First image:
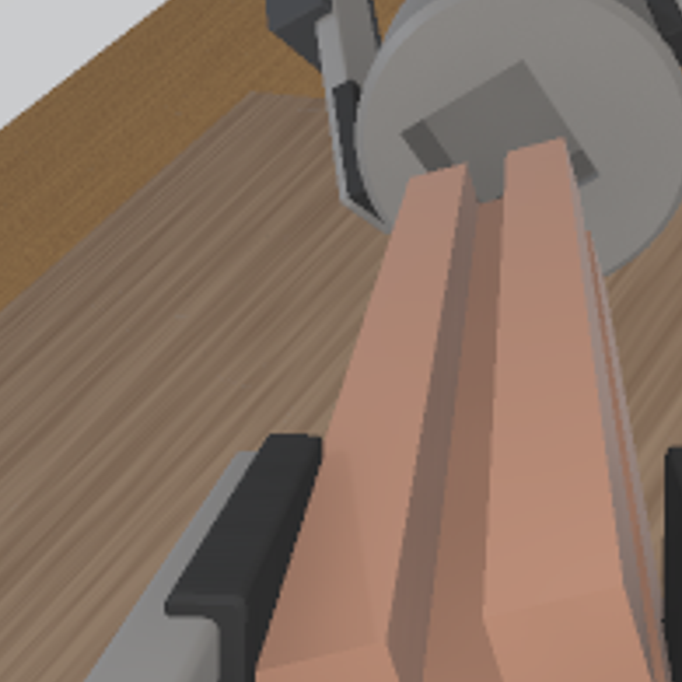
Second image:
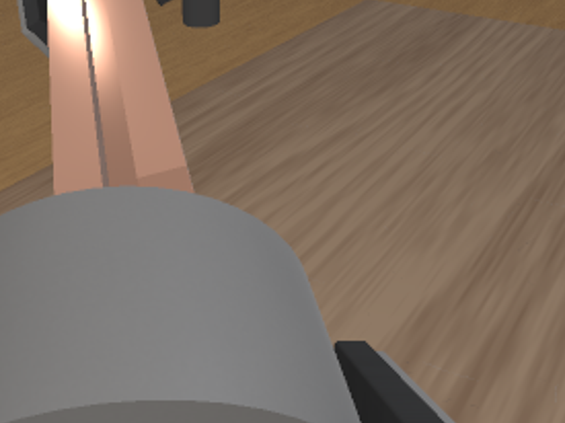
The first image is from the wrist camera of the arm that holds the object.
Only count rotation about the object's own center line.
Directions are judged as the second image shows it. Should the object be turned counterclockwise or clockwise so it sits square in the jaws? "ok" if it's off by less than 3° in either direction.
Counterclockwise
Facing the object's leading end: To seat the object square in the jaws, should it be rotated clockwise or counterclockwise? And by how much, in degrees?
Counterclockwise, 16.9°
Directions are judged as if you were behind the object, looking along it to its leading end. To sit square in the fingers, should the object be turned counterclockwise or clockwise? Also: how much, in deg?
Clockwise, 16.9°
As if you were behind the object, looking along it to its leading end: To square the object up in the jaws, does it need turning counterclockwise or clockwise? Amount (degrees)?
Clockwise, 16.9°
